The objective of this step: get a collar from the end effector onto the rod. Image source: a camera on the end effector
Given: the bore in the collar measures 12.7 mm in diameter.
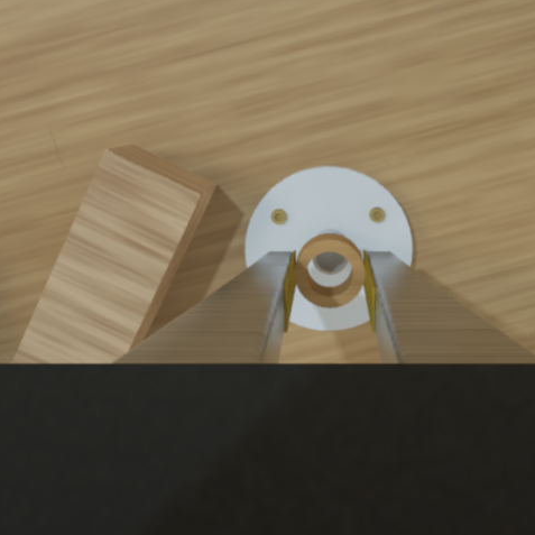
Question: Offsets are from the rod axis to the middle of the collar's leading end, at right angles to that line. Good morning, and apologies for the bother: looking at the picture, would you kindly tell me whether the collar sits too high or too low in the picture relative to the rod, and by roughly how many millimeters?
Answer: Too low, by 1 mm
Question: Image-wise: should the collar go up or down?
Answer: Up
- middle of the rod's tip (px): (330, 258)
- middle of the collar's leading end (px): (329, 265)
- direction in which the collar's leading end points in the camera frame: [0.00, -0.14, 0.99]
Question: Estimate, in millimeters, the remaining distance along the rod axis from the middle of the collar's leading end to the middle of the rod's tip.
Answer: Can't tell exactly from nearly end-on: about 0 to 12 mm. A look from the side would help.
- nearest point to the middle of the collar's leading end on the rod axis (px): (330, 263)
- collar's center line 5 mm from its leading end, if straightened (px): (329, 270)
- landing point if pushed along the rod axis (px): (329, 260)
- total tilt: 0°
